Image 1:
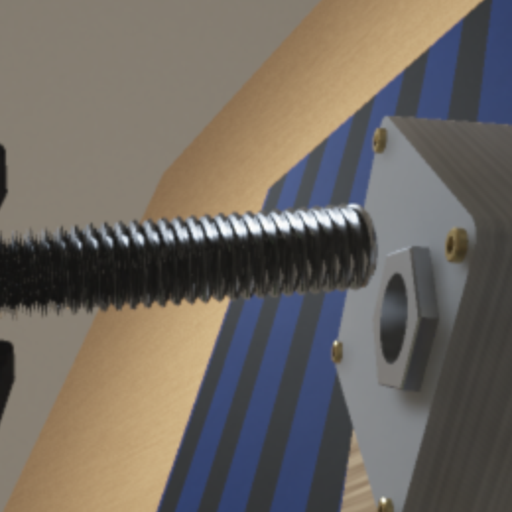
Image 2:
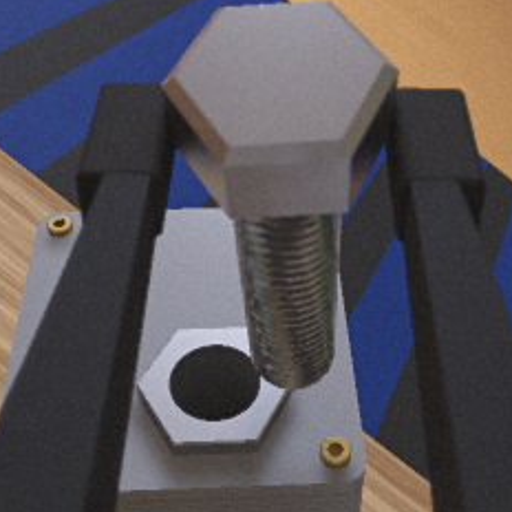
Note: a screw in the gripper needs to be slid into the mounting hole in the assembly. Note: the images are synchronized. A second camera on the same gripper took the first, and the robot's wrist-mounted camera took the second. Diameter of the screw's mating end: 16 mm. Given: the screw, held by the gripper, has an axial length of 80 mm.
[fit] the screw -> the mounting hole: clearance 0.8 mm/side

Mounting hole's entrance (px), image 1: [393, 318]
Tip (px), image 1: [359, 246]
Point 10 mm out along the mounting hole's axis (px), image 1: [340, 314]
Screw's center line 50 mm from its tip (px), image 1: [86, 268]
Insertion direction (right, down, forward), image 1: [1.00, 0.08, -0.02]
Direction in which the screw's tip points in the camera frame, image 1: [0.98, -0.09, 0.17]
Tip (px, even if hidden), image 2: [292, 350]
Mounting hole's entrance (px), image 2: [214, 381]
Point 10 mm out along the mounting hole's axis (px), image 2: [213, 347]
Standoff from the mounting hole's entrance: 9.3 mm
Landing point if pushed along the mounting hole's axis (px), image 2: [291, 382]
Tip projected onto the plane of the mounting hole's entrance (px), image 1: [410, 250]
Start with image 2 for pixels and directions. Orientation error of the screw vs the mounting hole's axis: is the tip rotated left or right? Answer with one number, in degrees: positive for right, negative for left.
+3
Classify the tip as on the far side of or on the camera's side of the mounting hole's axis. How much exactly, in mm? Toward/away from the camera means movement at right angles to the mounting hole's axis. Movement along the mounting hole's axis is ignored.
Camera's side, 0.3 mm
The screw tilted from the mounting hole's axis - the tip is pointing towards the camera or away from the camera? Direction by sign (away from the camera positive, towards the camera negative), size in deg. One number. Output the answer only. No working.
+15
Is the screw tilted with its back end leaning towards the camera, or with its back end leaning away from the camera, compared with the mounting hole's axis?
Towards
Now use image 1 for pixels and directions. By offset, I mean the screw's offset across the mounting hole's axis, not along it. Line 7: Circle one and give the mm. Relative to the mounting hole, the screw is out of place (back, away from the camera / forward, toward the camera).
Forward, toward the camera, 6.9 mm
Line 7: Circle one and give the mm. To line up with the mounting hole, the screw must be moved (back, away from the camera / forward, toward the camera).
Back, away from the camera, 6.9 mm
